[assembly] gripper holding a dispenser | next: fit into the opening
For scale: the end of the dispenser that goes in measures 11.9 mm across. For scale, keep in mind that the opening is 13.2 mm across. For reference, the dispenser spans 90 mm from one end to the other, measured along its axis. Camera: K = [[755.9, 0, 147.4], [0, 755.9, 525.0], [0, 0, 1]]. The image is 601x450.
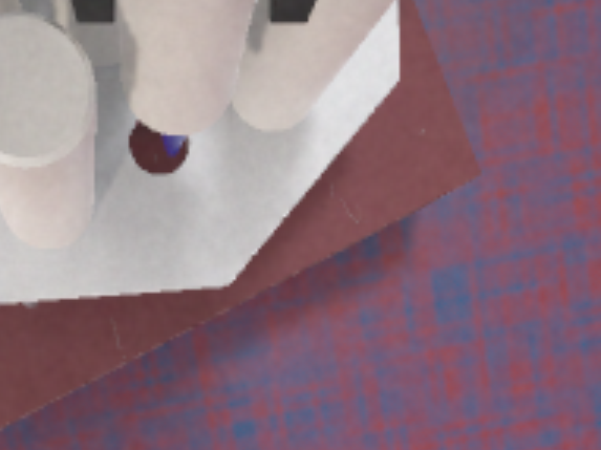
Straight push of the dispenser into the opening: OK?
No. Swing the dispenser's top 5.7° to the right and 4.3° toward the viewer, pivoting on its tip. Shift the dispenser 3 mm to the left and 1 mm away from the viewer. Then guide it straight in.

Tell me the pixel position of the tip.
(172, 150)

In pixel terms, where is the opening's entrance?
(159, 142)

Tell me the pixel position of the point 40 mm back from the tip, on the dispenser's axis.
(181, 44)

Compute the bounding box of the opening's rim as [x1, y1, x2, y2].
[129, 110, 189, 175]

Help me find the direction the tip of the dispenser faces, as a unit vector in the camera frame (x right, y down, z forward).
[0.00, -0.07, 1.00]

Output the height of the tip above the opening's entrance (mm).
2 mm

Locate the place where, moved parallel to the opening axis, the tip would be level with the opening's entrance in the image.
(171, 153)

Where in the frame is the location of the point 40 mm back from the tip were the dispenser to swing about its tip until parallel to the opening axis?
(198, 71)
